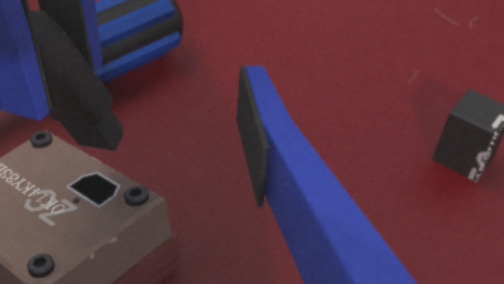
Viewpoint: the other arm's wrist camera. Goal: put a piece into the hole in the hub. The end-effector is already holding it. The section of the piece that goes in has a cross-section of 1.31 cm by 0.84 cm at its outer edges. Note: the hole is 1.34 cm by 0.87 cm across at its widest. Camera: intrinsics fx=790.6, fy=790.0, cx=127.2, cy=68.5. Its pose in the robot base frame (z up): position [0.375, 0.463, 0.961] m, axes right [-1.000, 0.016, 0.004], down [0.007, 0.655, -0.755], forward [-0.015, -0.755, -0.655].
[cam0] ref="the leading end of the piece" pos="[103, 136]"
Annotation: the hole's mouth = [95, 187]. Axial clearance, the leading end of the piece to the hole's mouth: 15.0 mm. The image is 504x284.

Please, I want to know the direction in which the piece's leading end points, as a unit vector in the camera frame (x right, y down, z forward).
[0.43, 0.63, 0.64]
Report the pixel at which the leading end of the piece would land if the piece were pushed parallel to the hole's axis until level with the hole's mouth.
[112, 177]
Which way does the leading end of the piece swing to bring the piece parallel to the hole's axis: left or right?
Left
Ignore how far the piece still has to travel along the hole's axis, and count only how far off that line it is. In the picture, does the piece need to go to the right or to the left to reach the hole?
It needs to go to the left.
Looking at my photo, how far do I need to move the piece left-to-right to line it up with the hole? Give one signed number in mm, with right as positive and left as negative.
-5.4 mm
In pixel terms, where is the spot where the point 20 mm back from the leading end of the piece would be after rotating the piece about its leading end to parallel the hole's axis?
[90, 75]
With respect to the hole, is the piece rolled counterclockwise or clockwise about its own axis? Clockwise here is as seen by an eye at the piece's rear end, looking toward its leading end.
Counterclockwise
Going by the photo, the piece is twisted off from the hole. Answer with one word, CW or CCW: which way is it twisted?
CCW
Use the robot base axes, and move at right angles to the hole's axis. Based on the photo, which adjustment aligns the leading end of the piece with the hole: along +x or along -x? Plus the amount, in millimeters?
4.9 mm +x
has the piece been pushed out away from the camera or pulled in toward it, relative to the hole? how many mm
pushed out away from the camera, 2.8 mm
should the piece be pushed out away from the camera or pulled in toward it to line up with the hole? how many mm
pulled in toward the camera, 2.8 mm
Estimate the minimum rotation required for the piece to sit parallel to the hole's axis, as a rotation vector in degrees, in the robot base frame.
[13, -17, -5]
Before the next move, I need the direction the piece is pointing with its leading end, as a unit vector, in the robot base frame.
[-0.44, -0.07, -0.90]
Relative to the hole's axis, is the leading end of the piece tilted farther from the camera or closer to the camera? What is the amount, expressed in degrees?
10.8 degrees farther
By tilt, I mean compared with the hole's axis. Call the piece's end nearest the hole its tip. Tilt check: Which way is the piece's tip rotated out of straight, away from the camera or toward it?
The tip is rotated 10.8° away from the camera.
